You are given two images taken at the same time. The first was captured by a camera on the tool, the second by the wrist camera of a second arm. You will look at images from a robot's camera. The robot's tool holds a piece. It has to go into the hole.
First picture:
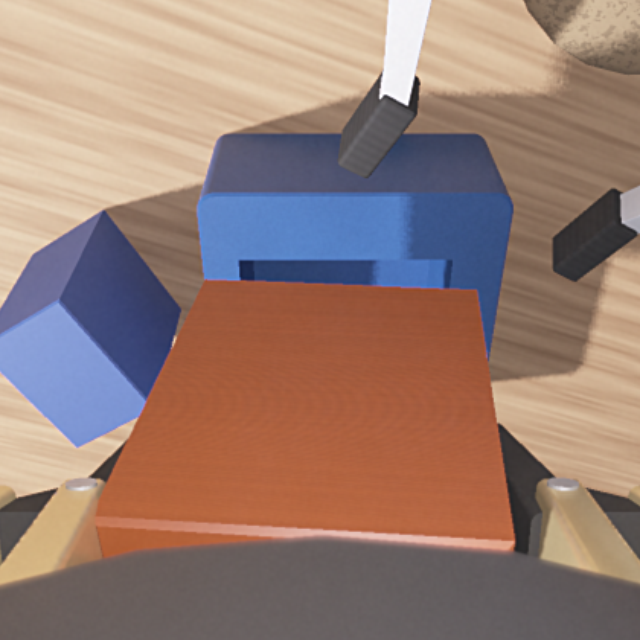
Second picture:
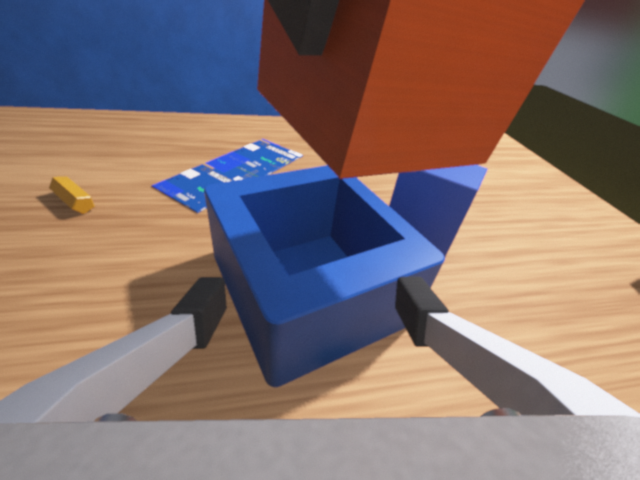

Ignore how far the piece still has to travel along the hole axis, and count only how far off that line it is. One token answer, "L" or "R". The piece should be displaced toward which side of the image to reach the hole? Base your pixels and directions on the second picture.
L

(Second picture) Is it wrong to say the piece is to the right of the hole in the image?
No

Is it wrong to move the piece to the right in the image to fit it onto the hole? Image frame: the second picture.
Yes

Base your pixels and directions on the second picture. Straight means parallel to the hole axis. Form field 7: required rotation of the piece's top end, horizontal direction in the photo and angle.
Left, 6°

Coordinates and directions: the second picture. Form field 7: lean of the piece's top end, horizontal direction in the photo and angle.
Right, 6°

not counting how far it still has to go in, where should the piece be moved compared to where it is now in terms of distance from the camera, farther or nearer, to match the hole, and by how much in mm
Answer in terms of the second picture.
farther, 14 mm

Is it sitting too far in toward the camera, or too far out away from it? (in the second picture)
Too far in toward the camera

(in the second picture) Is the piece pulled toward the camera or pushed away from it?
pulled
